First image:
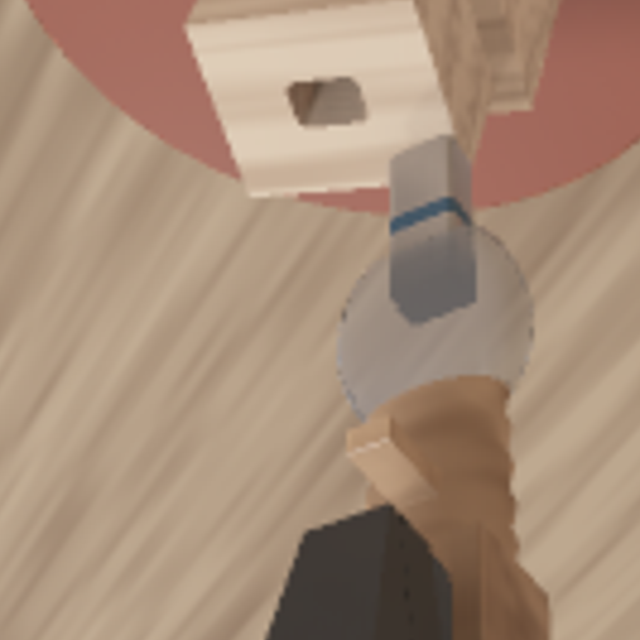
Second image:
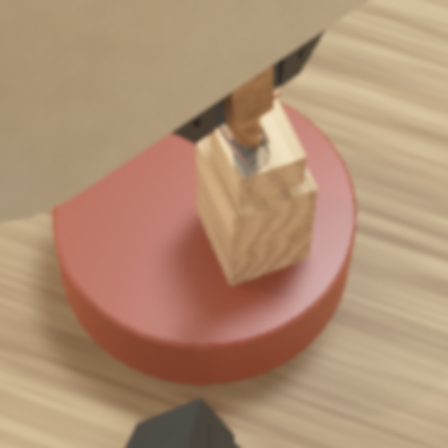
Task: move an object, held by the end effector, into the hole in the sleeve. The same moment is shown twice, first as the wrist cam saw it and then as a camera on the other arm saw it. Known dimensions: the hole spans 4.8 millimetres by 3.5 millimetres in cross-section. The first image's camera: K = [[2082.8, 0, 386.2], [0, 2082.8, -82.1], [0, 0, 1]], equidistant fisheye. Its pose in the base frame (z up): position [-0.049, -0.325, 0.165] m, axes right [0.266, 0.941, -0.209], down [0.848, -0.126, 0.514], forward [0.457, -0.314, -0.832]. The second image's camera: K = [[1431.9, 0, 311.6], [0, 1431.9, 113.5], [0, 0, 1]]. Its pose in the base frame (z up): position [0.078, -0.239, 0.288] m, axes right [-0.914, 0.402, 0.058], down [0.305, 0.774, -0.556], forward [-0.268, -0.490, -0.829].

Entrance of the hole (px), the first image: x=327, y=102
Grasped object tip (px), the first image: x=429, y=160
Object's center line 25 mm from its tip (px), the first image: x=438, y=480
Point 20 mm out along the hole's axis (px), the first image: x=241, y=319
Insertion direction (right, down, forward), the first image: [0.21, -0.51, 0.83]
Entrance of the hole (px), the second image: x=257, y=136
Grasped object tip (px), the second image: x=246, y=166
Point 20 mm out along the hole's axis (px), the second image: x=260, y=74
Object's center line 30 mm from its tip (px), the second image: x=240, y=105
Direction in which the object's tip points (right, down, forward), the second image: [-0.01, 0.36, 0.93]
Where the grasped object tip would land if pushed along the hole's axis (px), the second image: x=246, y=168
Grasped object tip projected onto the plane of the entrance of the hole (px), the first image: x=431, y=153
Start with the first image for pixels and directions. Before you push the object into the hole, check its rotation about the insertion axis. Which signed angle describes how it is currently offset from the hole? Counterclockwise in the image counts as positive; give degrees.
+13.5°
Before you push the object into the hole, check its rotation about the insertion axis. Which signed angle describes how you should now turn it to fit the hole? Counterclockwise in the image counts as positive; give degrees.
-13.5°
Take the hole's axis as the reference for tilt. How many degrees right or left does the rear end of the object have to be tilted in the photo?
13.0° left.
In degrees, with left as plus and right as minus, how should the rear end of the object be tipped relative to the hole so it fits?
+13.0°
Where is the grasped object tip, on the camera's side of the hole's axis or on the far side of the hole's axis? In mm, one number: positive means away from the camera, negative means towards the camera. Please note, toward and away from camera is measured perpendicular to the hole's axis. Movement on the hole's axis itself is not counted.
+1
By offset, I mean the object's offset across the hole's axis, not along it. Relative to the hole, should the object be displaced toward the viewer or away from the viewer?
Toward the viewer
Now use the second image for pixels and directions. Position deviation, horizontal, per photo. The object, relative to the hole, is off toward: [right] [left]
Left
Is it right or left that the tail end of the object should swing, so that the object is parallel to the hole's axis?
Right
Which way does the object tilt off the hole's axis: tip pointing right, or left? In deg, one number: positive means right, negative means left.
+2.3
